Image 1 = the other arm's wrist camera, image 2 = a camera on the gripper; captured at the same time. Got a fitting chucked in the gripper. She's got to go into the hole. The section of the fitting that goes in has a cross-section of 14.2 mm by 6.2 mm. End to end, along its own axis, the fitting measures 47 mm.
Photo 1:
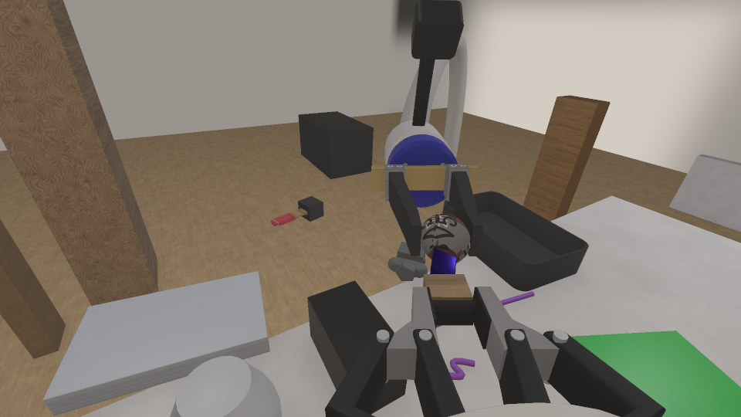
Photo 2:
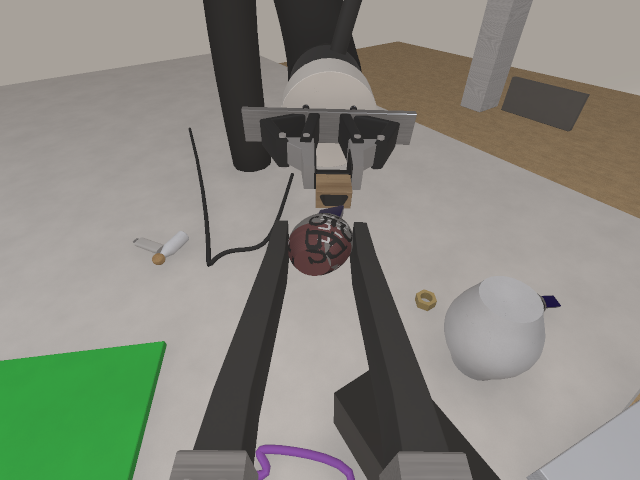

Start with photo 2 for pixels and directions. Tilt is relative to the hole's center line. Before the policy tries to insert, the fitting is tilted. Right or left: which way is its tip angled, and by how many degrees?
Right, 12.7 degrees

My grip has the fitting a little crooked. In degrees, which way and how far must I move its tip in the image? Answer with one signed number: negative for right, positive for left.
12.7°

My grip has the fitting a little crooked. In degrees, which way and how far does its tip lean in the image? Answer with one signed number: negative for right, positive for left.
-12.7°

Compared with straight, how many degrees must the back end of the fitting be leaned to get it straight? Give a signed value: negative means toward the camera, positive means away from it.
+12.5°

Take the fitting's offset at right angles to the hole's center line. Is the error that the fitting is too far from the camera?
Yes

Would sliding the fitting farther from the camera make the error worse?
Yes

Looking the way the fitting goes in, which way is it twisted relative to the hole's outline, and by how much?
Counterclockwise, 22.7°
